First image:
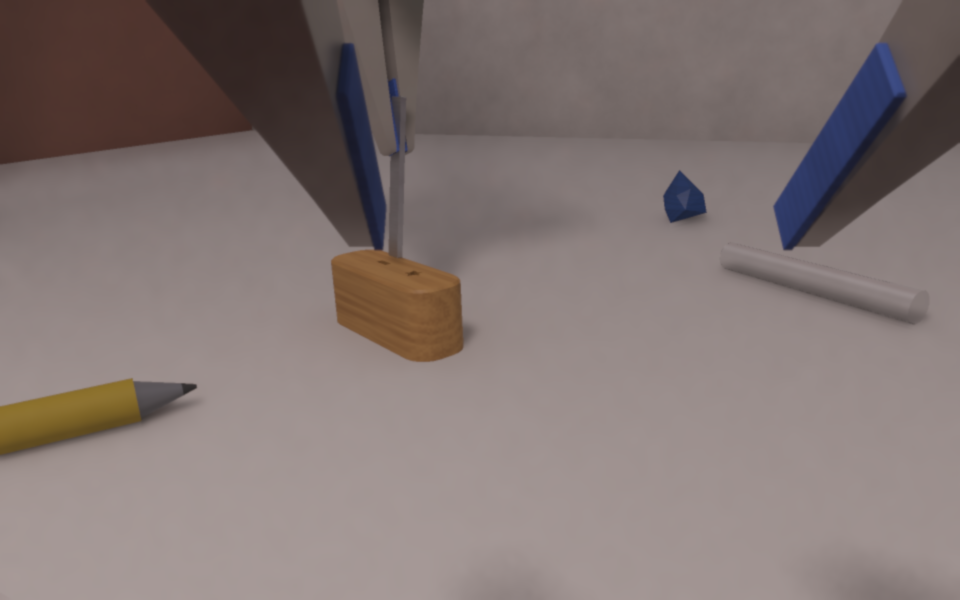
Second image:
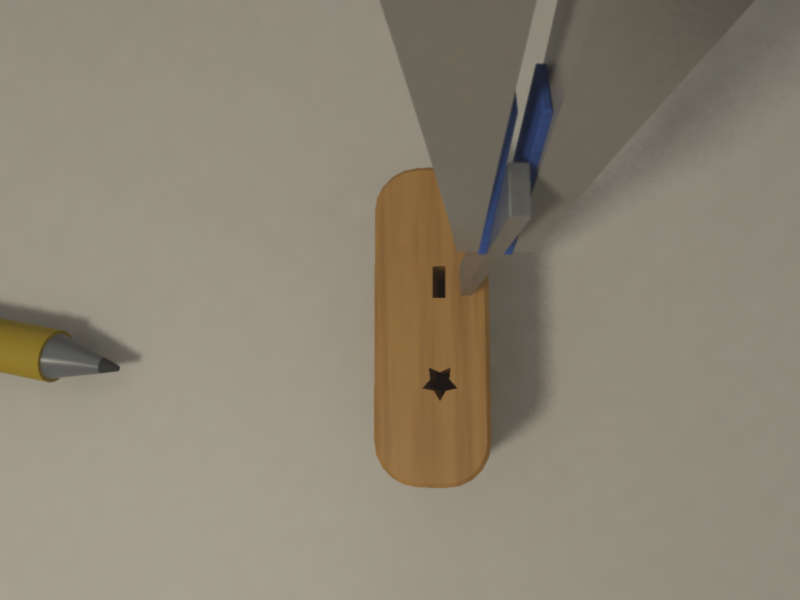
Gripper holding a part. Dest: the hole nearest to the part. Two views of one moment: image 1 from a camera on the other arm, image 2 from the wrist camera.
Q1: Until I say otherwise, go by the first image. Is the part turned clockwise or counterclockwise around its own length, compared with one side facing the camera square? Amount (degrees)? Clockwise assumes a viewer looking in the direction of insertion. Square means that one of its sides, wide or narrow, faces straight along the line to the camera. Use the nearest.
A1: Can't tell exactly from this view: probably between 18° counterclockwise and 47° counterclockwise. A closer look or another angle would help.

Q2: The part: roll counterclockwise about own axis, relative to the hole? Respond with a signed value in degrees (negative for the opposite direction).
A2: 0

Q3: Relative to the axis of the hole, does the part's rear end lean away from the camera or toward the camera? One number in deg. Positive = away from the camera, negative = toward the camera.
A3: 4

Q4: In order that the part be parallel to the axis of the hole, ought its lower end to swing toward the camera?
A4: No

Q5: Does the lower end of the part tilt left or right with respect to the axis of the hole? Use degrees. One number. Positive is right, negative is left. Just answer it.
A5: -6

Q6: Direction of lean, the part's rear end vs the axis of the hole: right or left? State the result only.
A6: Right

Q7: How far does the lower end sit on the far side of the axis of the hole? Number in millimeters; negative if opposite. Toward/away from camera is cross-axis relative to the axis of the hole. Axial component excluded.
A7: 3.7
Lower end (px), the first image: [395, 256]
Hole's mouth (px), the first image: [383, 262]
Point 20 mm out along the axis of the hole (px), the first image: [380, 222]
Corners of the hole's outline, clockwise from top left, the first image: [376, 261], [382, 260], [391, 263], [385, 264]
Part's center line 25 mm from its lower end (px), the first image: [396, 206]
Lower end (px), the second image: [465, 280]
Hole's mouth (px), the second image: [438, 282]
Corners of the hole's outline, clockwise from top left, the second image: [432, 266], [445, 266], [445, 297], [432, 298]
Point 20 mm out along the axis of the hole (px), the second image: [433, 268]
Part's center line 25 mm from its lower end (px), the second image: [477, 261]
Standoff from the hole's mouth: 1.6 mm
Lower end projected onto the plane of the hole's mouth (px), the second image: [465, 281]
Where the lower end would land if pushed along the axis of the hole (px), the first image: [395, 259]
